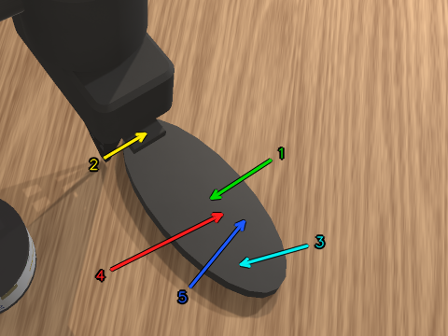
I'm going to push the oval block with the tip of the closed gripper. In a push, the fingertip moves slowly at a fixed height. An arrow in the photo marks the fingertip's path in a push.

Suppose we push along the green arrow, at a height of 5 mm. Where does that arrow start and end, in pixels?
From (270, 160) to (211, 198)

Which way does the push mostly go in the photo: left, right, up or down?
left

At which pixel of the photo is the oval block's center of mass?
(200, 204)

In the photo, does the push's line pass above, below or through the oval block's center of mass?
Through it

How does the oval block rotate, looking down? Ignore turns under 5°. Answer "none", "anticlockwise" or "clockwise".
none
